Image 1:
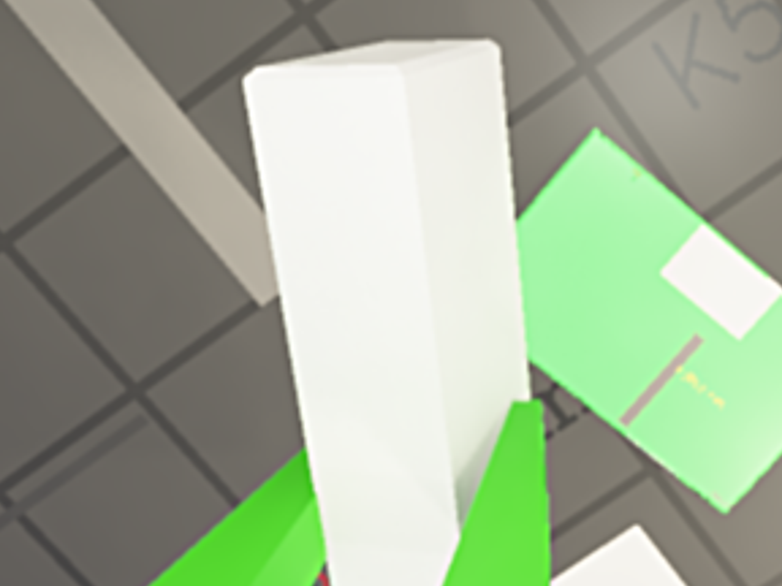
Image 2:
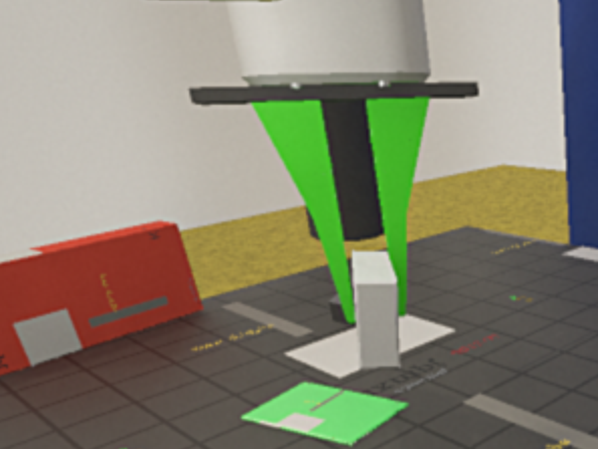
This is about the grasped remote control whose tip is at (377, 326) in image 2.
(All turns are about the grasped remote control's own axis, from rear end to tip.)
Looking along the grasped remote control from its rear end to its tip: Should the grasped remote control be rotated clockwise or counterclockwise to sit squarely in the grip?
clockwise
